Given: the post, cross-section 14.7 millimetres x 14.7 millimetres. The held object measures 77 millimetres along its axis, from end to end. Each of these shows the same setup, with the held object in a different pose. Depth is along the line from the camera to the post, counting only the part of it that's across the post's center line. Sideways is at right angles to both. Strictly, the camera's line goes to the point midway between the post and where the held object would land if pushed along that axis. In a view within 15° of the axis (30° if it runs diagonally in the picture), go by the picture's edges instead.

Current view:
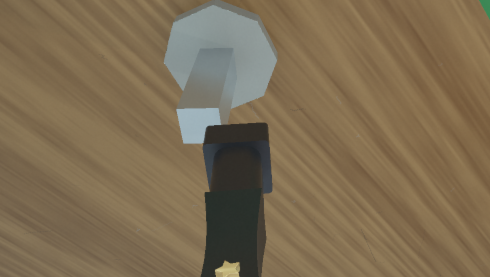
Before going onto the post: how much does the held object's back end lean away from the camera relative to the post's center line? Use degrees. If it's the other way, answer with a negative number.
-4

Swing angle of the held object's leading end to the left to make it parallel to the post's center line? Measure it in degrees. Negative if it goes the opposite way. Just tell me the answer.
-3
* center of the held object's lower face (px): [239, 149]
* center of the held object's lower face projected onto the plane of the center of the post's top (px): [243, 125]
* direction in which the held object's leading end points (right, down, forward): [-0.13, -0.54, 0.83]

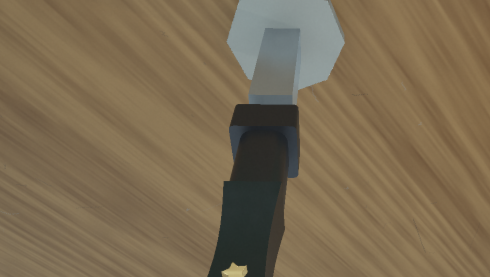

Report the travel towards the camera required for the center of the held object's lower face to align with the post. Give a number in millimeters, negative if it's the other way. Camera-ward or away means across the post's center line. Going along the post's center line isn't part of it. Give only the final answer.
0.0

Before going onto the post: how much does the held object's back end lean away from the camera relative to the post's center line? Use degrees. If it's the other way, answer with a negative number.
0

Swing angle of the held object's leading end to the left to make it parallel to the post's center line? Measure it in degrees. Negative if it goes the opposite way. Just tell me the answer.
0
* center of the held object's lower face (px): [268, 129]
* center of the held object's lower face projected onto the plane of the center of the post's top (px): [271, 113]
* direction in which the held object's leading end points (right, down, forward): [0.00, -0.64, 0.77]

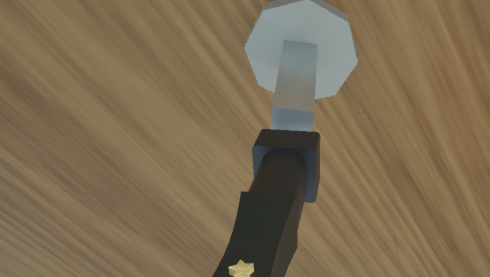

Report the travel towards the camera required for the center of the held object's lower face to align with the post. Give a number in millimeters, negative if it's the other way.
2.9

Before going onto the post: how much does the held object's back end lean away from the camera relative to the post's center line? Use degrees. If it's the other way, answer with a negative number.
-8

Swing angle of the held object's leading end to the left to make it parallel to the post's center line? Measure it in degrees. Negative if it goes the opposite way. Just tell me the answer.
6
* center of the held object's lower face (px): [290, 156]
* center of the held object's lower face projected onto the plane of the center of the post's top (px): [293, 133]
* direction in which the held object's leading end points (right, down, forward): [0.09, -0.51, 0.85]

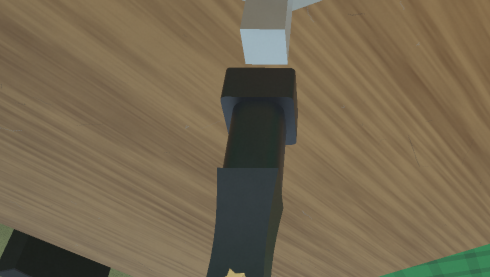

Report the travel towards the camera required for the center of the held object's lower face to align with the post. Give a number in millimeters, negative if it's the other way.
-2.7

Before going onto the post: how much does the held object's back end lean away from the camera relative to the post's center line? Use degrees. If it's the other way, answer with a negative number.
0

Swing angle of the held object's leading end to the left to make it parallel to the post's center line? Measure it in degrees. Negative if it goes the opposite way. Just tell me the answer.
0
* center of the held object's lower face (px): [263, 92]
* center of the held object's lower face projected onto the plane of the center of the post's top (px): [270, 41]
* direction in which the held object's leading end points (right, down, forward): [0.00, -0.79, 0.61]

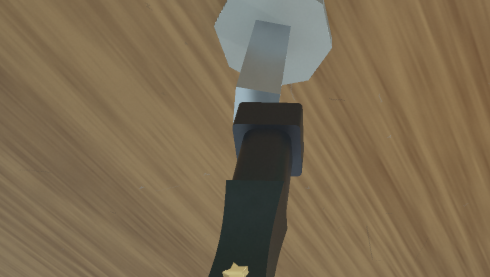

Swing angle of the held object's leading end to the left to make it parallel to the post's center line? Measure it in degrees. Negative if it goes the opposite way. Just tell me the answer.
1
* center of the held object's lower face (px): [272, 128]
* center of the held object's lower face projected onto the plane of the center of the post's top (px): [275, 110]
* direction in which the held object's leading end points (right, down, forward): [0.02, -0.65, 0.76]

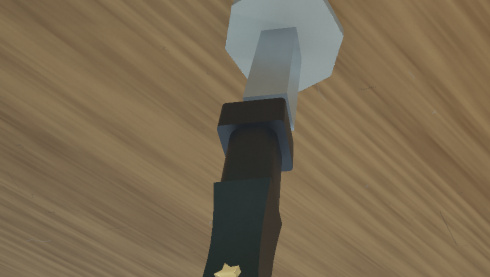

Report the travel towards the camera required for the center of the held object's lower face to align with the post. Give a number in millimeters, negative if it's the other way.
0.9

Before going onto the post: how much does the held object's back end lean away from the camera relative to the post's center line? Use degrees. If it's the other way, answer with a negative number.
2

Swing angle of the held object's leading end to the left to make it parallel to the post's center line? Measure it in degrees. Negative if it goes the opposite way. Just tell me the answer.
-3
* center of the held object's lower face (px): [259, 125]
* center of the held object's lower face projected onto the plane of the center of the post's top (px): [261, 115]
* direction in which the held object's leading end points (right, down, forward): [-0.03, -0.66, 0.75]

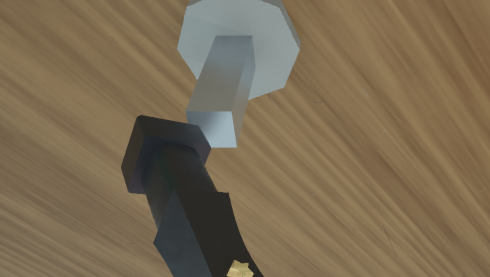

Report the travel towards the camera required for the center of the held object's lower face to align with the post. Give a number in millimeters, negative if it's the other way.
6.9

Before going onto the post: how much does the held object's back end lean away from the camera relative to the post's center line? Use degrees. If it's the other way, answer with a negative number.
-15

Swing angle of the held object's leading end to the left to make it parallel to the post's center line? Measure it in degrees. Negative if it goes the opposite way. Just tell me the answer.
-24
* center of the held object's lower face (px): [161, 147]
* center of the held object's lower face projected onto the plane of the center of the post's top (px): [168, 131]
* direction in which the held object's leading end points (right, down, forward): [-0.47, -0.55, 0.69]

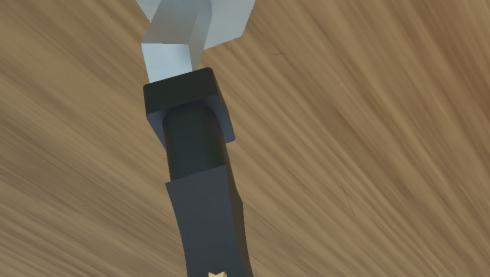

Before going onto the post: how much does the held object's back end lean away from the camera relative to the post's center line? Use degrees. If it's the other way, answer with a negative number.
3

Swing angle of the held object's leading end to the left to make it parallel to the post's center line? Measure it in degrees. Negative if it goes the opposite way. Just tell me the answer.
-17
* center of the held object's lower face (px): [187, 99]
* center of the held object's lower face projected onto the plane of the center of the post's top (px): [197, 65]
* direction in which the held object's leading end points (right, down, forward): [-0.30, -0.76, 0.58]
